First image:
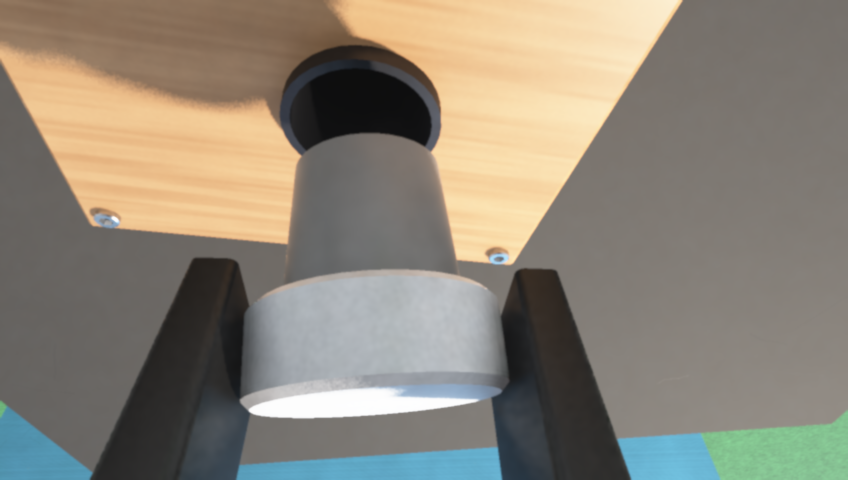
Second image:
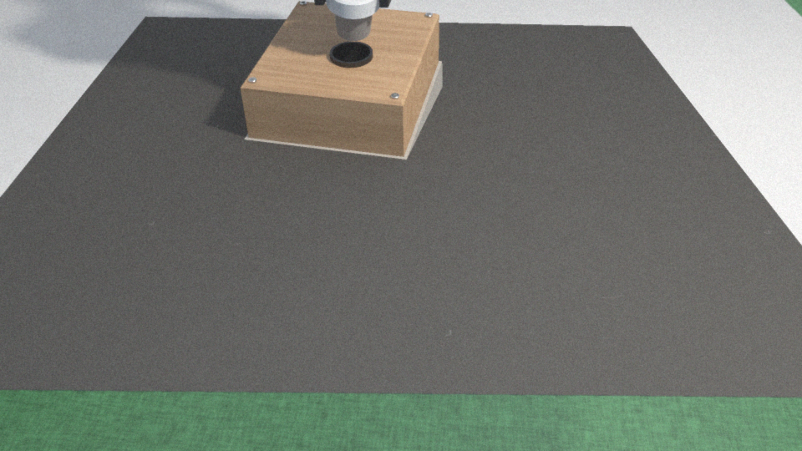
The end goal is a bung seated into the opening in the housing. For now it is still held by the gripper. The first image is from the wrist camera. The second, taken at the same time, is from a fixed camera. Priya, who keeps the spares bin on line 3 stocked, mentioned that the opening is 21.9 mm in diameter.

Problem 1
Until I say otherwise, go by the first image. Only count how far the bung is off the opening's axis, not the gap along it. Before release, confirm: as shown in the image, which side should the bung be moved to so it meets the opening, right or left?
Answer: Left
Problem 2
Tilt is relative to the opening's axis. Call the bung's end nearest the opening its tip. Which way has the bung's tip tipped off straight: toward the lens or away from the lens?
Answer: Toward the lens, by 11°.
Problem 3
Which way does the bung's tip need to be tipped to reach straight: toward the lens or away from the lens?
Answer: Away from the lens, by 11°.
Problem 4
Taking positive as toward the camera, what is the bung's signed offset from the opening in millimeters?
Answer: +3.4 mm
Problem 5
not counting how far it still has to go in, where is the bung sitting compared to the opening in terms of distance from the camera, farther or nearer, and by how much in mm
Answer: nearer, 3.4 mm
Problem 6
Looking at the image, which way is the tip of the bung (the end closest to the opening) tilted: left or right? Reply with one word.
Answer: left
